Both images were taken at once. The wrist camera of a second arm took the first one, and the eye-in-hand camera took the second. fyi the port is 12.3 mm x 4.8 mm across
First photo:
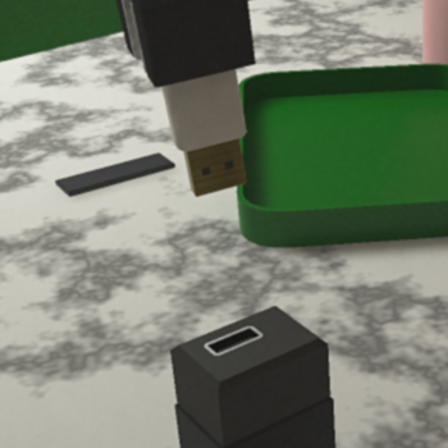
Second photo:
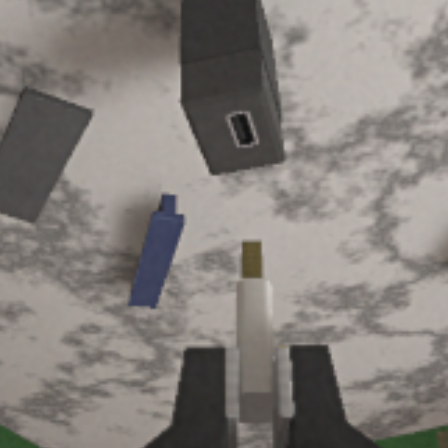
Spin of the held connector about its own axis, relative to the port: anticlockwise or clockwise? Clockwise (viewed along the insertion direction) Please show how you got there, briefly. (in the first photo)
Across its tip, its midline runs from (193, 193) to (244, 179)
Matched to the port, that would run from (196, 196) to (241, 177)
So it's rolled about 15° clockwise
Final answer: clockwise
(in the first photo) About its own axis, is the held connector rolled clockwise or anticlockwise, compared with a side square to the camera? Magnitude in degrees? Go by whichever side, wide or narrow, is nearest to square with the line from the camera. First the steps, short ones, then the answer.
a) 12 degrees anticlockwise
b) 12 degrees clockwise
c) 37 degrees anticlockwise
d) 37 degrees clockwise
Across its tip, its midline runs from (193, 193) to (244, 179)
Square to the camera, that would run from (192, 191) to (245, 182)
So it's rolled about 12° anticlockwise
Final answer: a
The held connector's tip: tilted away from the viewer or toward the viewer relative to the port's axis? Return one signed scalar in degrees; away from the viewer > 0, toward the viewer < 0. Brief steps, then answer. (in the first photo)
If it were straight, the held connector would be seen about 65° from end-on
It's seen about 63° from end-on
Its back end leans 65 - 63 = 2° toward the viewer, so its tip points away from the viewer
Final answer: 2
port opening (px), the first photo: (233, 340)
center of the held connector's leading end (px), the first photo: (219, 186)
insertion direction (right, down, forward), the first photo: [0.02, 0.90, 0.44]
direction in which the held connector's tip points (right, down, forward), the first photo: [0.09, 0.87, 0.49]
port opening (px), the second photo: (242, 129)
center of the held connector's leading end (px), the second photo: (250, 255)
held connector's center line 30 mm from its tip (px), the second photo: (254, 367)
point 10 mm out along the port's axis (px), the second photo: (244, 156)
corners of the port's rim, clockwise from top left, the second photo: (228, 116), (246, 112), (256, 142), (239, 146)
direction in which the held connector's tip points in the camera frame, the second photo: [0.00, -0.62, 0.78]
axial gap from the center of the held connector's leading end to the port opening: 41.4 mm
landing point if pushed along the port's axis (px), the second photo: (243, 129)
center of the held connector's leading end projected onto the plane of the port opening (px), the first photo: (233, 340)
